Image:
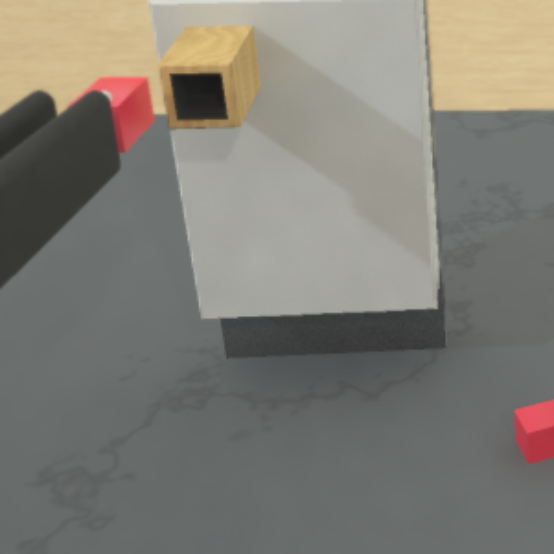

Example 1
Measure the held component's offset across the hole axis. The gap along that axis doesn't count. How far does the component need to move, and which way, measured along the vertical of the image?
1.5 mm toward the bottom
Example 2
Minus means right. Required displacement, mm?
-10.2 mm
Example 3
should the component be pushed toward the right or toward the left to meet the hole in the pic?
toward the right
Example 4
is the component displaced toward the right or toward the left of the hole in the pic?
toward the left
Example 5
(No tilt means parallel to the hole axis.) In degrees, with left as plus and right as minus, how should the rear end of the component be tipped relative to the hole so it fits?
-5°
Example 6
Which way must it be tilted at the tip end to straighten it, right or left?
left
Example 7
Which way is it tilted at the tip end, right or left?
right
